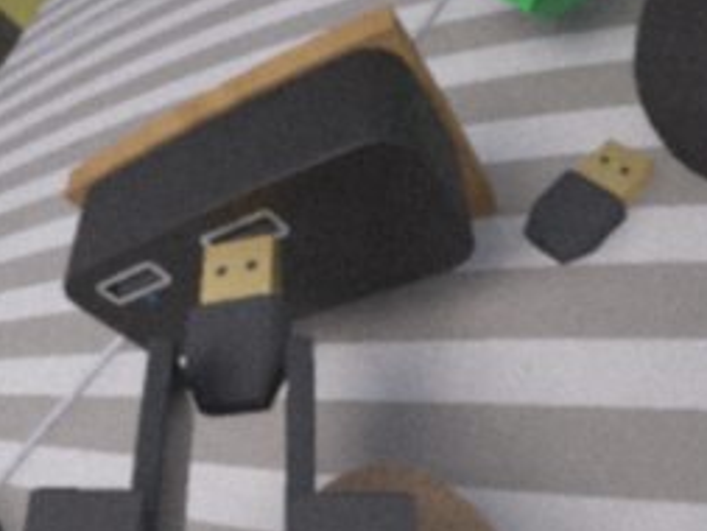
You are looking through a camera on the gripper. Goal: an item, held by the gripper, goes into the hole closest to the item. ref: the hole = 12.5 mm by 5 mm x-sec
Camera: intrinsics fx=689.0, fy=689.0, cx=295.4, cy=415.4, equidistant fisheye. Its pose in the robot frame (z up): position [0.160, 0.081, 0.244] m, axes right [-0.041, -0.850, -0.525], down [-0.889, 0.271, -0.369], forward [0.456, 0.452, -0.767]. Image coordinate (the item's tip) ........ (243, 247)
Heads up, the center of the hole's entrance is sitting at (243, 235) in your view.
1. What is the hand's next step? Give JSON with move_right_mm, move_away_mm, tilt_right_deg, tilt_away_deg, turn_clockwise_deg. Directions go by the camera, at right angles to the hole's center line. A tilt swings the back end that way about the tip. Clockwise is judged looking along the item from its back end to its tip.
{"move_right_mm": -0.1, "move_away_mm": -0.1, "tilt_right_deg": 0, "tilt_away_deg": -4, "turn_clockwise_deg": -13}
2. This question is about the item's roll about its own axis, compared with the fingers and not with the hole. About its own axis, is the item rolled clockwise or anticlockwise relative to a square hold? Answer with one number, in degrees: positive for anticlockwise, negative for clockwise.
19
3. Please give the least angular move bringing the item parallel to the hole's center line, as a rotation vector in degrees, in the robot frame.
[0, 3, 2]
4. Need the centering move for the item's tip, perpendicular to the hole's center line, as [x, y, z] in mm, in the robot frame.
[0.0, 0.0, 0.2]
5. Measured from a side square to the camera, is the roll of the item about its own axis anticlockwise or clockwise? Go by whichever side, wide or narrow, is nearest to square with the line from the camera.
Anticlockwise
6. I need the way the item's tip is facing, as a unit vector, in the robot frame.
[0.99, -0.10, 0.05]
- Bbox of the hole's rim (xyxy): [205, 214, 283, 255]
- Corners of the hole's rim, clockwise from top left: (205, 240), (266, 214), (283, 230), (223, 255)
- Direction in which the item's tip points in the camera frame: [0.02, -0.93, 0.37]
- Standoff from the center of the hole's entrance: 0.002 m
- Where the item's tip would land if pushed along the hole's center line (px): (244, 235)
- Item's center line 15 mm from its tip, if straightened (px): (238, 322)
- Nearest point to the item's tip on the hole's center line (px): (243, 246)
